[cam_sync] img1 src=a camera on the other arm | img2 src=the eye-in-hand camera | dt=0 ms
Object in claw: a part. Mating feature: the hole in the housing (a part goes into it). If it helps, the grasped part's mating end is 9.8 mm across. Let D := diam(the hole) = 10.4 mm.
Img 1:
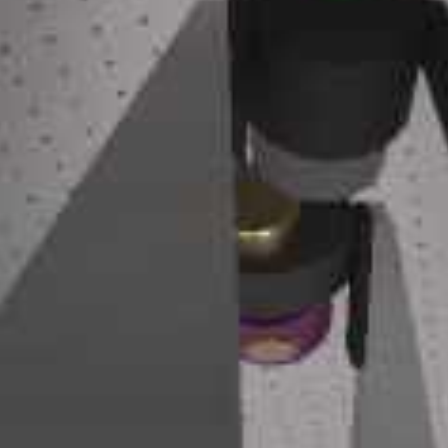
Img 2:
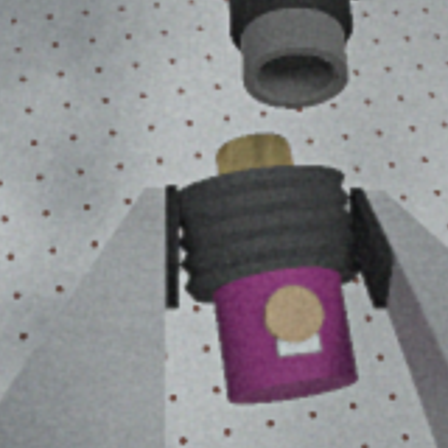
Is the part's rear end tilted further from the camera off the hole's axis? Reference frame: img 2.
Yes
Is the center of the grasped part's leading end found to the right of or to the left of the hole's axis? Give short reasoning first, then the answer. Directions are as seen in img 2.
Leading end at (252, 148), hole at (296, 79)
Gap along the axis ≈ 10.4 mm
Pushed straight in, it lands at (249, 82)
Its miss has a component of 47.2 px to the left
Scale that way ≈ 7.4 px/mm
Offset = 47.2 / 7.4 = 6.4 mm
=> Left
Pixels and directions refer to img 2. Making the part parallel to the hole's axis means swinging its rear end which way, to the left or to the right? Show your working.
Leading end at (252, 148)
30 mm back along its center line: (291, 376)
If it were straight, that would be at (260, 371)
The difference has a component of 29.4 px to the right
At about 8.47 px/mm, that's 29.4 / 8.47 = 3.5 mm
Its rear end leans asin(3.5 / 30) = 7° that way, so its leading end points to the left
=> Left
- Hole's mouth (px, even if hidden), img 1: (318, 146)
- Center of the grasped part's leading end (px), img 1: (253, 196)
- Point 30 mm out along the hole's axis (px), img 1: (296, 297)
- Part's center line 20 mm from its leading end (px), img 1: (267, 273)
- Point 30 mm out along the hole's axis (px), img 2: (311, 285)
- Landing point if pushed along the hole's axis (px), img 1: (258, 137)
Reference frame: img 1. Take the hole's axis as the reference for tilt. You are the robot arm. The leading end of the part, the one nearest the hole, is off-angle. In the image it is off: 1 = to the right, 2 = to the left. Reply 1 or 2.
2
